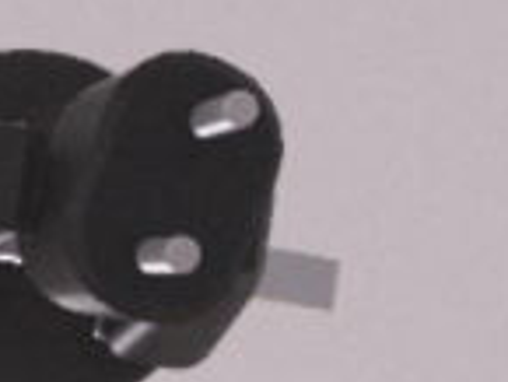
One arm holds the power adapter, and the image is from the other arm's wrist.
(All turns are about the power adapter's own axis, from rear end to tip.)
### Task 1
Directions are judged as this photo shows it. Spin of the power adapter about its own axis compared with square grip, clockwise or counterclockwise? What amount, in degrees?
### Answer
clockwise, 13°
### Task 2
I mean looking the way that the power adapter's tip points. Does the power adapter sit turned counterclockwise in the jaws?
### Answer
yes
